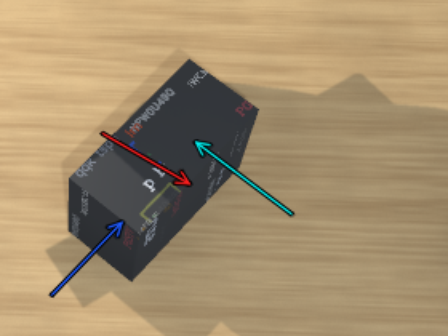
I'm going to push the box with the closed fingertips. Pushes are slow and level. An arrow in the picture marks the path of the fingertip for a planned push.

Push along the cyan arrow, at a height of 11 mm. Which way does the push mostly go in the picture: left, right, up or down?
left

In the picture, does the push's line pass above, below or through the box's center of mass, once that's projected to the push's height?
Above it

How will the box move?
It slides, and turns counterclockwise by about 45° (seen from above).
